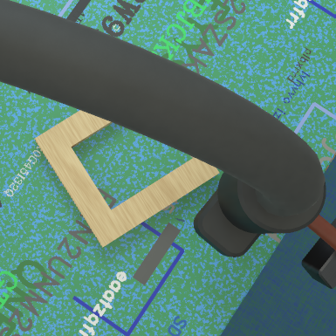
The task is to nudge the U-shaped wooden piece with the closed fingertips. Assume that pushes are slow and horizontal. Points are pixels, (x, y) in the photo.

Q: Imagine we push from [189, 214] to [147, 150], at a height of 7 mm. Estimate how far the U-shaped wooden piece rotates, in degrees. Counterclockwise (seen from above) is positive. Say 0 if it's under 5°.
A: 24
